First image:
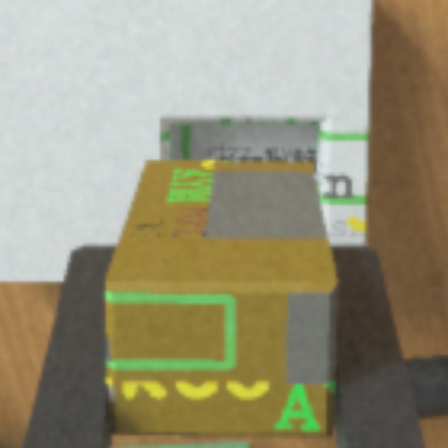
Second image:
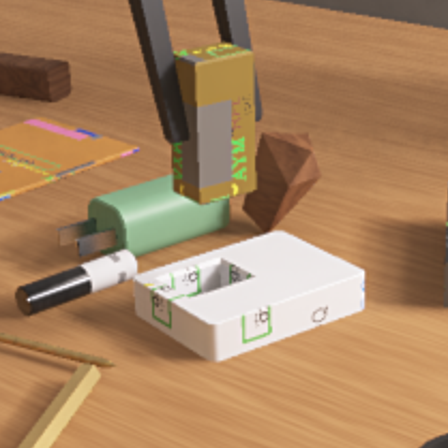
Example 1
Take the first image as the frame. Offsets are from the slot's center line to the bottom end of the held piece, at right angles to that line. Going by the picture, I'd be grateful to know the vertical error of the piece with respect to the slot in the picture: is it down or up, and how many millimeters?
Up, 3 mm
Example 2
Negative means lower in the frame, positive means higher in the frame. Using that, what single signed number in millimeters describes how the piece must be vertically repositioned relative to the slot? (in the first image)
-3 mm
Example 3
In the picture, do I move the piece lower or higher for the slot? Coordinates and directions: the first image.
Move it lower in the picture.
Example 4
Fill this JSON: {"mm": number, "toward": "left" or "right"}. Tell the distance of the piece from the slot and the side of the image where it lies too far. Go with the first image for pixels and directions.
{"mm": 2, "toward": "left"}
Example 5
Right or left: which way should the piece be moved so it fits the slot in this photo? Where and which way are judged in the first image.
right
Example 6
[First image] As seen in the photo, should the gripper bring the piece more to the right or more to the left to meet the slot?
It should bring it more to the right.
